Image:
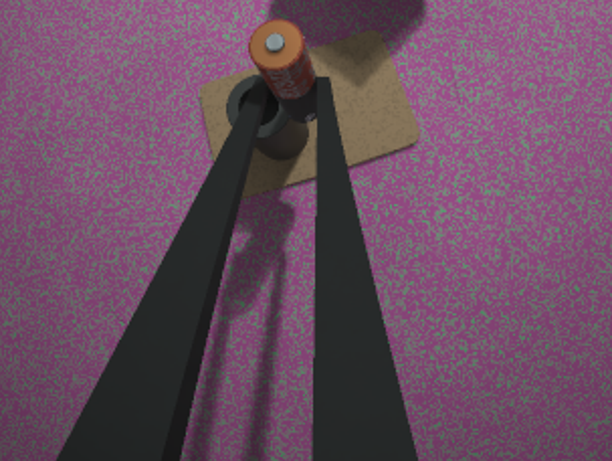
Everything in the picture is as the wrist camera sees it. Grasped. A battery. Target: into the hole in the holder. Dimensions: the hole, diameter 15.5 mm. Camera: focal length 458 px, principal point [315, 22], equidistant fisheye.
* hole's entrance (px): [258, 105]
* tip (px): [303, 103]
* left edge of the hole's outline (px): [238, 106]
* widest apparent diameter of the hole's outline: 42 px
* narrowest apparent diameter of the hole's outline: 39 px
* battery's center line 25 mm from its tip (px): [292, 78]
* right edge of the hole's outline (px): [279, 105]
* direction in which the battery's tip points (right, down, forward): [0.12, 0.46, 0.88]
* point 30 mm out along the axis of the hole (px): [235, 76]
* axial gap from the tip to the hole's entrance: 5 mm
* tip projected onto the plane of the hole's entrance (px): [305, 107]

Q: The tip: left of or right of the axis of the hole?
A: right

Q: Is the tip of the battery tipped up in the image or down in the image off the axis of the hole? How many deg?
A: 0°
